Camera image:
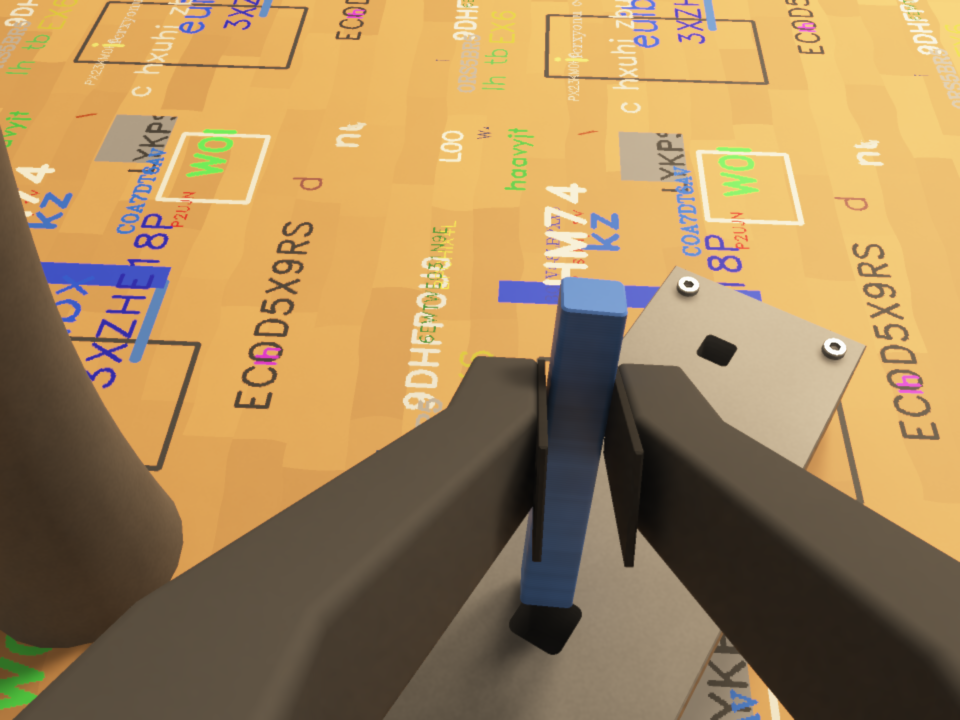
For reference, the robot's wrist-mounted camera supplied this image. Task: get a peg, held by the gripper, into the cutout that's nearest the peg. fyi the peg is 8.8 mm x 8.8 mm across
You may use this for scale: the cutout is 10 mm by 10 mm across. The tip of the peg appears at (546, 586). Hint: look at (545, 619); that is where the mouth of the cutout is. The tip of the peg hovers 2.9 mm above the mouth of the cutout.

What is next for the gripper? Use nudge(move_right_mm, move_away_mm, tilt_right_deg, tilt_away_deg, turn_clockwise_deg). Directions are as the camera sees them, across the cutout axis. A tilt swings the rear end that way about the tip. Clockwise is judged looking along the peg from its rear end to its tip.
nudge(0.5, -4.5, -2, -15, 29)

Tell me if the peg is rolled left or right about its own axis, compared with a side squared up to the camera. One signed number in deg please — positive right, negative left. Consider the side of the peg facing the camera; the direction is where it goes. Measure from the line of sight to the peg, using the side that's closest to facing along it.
7
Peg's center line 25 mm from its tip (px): (563, 479)
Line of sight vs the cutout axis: 25°
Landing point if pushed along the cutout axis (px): (545, 594)
